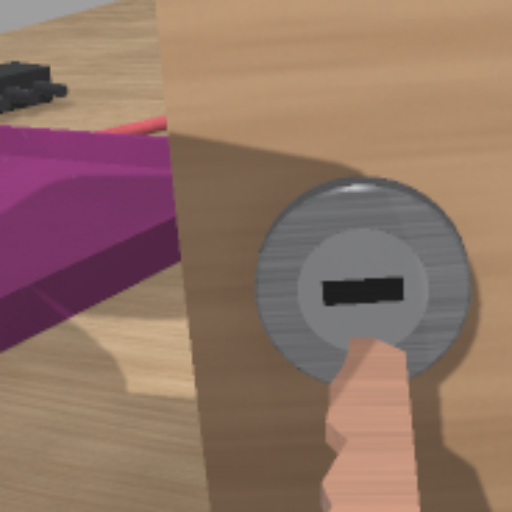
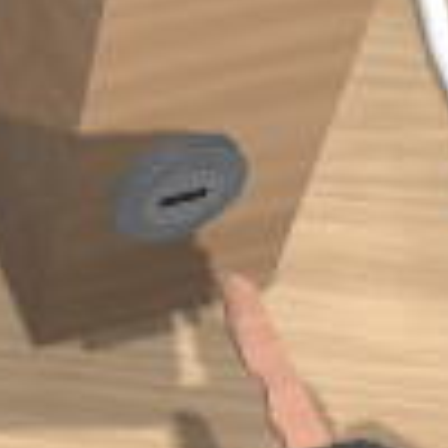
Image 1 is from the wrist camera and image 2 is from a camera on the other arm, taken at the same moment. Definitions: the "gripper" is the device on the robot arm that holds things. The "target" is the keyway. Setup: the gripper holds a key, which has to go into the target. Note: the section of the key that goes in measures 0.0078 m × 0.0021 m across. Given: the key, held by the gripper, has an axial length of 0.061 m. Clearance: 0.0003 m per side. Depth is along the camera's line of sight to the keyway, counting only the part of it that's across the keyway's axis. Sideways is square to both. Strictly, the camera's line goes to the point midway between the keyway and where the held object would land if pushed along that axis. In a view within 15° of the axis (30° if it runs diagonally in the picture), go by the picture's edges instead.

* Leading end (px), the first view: (362, 348)
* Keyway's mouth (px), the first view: (363, 291)
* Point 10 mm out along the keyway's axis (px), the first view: (363, 325)
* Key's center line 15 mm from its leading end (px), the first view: (363, 422)
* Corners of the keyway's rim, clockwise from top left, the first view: (321, 281), (402, 276), (404, 300), (323, 306)
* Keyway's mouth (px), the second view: (183, 197)
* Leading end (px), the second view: (221, 275)
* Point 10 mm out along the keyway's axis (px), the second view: (207, 245)
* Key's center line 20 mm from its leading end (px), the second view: (271, 380)
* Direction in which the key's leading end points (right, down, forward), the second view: [-0.30, -0.84, 0.45]
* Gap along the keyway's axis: 16 mm
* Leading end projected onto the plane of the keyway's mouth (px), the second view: (182, 198)
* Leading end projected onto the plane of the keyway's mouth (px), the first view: (361, 291)

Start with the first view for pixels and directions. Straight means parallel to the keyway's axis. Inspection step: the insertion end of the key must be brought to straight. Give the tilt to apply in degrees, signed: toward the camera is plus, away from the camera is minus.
-3°

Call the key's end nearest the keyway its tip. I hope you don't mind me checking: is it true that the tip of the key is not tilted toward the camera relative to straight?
No

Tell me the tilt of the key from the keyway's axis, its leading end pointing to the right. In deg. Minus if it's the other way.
0
